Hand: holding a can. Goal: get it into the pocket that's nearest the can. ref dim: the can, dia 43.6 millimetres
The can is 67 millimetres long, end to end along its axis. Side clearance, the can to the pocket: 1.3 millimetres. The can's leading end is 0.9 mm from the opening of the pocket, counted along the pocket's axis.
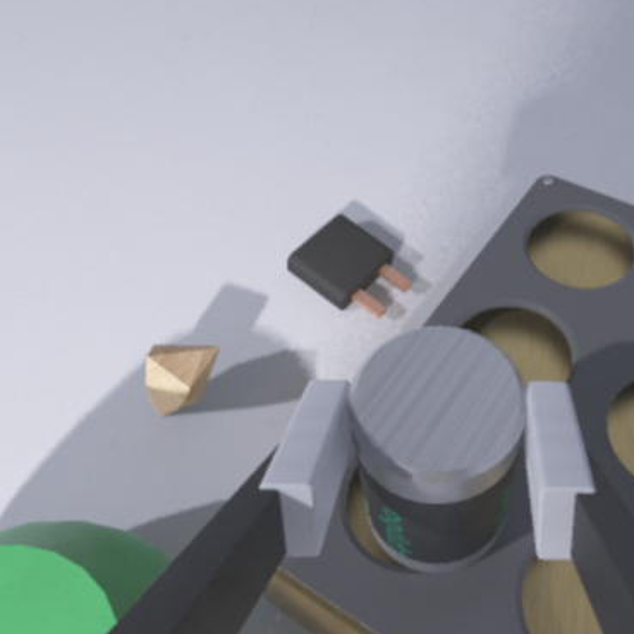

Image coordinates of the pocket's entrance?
(417, 492)
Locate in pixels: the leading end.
(437, 503)
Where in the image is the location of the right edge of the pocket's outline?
(488, 482)
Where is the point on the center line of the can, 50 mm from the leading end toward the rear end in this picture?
(438, 427)
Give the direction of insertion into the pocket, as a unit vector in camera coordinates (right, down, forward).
[0.00, 0.64, 0.77]
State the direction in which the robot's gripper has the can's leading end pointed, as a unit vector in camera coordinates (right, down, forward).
[-0.04, 0.64, 0.77]
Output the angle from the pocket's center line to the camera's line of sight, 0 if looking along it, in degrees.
23 deg
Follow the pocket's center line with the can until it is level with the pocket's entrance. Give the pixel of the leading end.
(437, 504)
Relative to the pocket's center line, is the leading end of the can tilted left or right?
Left
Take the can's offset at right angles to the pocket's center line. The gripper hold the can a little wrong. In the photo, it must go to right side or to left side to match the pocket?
Left side
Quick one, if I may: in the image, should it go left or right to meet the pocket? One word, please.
left
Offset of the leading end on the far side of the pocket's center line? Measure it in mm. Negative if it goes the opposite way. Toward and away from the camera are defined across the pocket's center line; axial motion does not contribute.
-5
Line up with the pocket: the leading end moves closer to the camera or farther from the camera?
Farther
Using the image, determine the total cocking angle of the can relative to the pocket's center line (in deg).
2 deg
